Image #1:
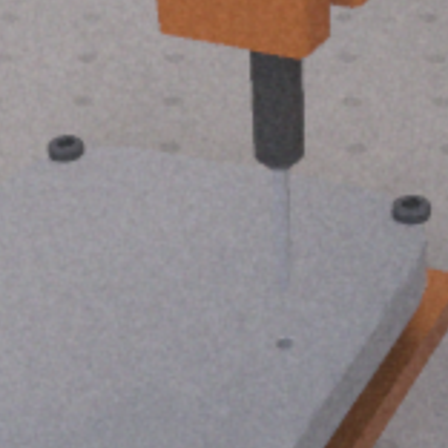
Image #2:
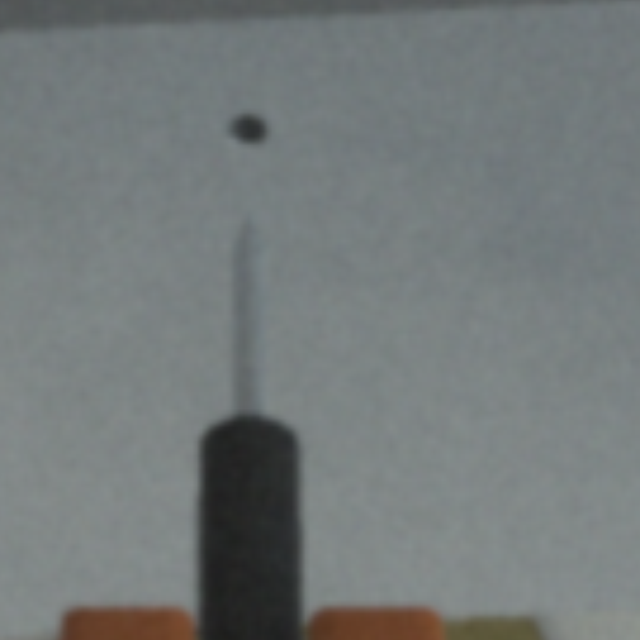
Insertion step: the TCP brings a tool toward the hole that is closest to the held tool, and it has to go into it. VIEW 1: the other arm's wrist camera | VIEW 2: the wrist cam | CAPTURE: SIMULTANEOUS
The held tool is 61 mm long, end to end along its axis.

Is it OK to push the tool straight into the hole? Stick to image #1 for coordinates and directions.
Yes. It's lined up and straight, so slide it straight in.
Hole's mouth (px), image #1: [286, 342]
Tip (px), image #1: [284, 292]
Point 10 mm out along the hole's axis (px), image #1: [284, 276]
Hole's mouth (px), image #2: [247, 131]
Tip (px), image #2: [248, 214]
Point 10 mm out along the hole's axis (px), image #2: [247, 240]
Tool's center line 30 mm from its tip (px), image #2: [250, 595]
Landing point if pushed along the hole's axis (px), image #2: [248, 131]
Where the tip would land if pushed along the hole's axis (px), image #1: [285, 342]
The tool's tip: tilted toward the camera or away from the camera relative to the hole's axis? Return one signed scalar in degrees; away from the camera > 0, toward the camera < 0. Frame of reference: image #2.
0.0
